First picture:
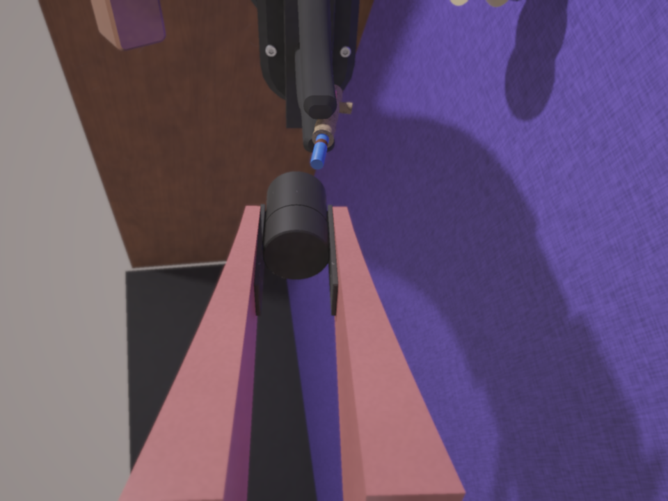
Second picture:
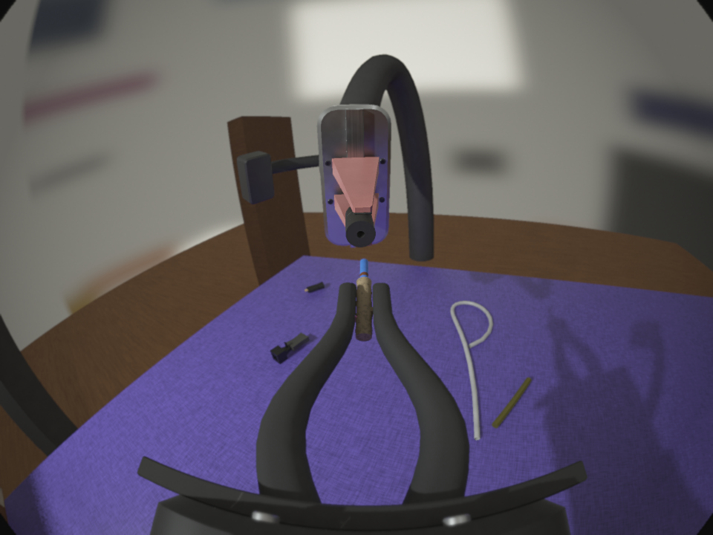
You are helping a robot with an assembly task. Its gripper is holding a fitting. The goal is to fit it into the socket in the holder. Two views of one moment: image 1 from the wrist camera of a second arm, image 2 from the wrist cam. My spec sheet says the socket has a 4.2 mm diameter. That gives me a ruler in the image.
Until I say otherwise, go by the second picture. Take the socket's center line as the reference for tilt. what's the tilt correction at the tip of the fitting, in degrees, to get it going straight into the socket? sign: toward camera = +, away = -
-8.8°
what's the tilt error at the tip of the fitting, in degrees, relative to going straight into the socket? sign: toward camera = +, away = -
+8.8°
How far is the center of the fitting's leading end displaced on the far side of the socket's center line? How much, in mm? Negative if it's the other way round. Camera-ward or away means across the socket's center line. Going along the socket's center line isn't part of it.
6
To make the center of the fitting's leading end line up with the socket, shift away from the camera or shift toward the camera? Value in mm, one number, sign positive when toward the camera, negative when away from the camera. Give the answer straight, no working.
6
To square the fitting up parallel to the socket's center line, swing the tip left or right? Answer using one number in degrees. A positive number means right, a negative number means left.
-5.0
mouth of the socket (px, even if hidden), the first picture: (296, 196)
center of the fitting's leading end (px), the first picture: (316, 164)
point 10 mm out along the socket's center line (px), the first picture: (296, 175)
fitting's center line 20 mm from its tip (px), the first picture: (325, 126)
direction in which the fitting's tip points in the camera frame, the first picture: [-0.12, 0.70, -0.71]
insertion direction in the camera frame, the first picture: [0.05, 0.66, -0.75]
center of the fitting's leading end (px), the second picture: (364, 261)
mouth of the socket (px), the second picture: (360, 234)
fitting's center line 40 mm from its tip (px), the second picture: (363, 334)
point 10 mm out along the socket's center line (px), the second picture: (362, 244)
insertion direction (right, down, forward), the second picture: [-0.05, -0.58, 0.82]
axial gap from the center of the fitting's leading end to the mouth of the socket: 17 mm
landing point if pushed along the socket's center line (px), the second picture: (362, 244)
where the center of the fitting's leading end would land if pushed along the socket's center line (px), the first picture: (318, 198)
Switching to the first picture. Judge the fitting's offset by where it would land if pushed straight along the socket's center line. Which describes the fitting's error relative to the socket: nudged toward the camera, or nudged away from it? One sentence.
It's nudged away from the camera.
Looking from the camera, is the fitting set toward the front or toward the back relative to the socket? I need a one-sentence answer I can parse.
It is set toward the back.
